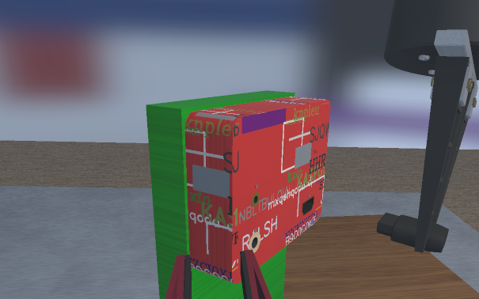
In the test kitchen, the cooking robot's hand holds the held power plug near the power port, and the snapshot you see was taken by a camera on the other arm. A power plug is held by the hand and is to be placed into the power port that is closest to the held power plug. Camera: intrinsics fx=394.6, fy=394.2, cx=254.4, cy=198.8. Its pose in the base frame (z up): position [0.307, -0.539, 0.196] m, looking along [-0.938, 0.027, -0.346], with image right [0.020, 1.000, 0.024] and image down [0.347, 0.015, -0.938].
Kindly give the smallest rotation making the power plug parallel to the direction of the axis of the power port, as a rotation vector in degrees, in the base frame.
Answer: [2, -1, 0]
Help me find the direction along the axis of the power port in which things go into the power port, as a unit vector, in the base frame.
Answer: [-0.55, -0.83, 0.00]
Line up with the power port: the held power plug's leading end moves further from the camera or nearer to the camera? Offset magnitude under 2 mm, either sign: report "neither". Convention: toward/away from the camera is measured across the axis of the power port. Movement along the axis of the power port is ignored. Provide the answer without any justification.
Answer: neither
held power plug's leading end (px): (380, 223)
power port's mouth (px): (308, 206)
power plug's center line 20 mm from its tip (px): (416, 232)
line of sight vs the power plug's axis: 79°
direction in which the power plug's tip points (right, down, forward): [-0.84, -0.25, 0.48]
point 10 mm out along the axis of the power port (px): (322, 209)
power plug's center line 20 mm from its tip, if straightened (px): (416, 231)
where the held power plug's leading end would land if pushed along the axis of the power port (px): (308, 206)
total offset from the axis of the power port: 0.2 mm
